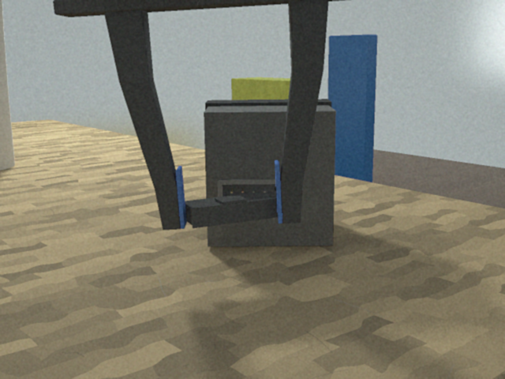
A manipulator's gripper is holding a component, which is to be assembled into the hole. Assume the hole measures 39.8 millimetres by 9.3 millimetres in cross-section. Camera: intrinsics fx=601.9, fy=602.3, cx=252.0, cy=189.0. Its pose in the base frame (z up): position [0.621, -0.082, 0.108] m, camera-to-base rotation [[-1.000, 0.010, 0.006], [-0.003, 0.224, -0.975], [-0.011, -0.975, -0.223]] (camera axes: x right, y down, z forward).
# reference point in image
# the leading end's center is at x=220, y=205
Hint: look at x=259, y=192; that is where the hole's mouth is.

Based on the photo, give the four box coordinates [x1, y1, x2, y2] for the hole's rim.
[222, 183, 296, 201]
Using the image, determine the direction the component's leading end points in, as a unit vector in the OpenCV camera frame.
[-0.30, -0.11, 0.95]
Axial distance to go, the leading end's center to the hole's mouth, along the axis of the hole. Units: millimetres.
Can't tell exactly when looking along the axis: probably 17 to 50 mm. A look from the side would help.
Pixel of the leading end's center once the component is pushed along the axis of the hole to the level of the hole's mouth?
x=223, y=192
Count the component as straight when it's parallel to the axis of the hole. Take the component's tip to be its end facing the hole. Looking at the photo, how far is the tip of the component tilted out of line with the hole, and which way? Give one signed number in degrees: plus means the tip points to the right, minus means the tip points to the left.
-18°
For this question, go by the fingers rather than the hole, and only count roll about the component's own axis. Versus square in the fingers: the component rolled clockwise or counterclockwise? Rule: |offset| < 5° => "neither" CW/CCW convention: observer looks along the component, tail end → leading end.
neither
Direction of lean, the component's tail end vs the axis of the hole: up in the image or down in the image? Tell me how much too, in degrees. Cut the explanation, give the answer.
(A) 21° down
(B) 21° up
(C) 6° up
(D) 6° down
C
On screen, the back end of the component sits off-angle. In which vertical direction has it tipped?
Up
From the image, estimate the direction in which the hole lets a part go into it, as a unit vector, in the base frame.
[0.00, -1.00, 0.00]
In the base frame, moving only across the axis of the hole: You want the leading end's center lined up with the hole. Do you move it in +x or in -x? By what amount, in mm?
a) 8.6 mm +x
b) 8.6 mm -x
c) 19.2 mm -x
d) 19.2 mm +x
c
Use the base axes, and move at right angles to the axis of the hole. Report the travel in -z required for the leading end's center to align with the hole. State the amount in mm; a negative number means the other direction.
0.5
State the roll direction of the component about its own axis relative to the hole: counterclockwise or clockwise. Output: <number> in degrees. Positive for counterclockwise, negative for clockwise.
3
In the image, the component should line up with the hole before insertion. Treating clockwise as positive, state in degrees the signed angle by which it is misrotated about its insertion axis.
-3°
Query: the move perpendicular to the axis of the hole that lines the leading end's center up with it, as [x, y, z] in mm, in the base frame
[-19.2, 0.0, -0.5]
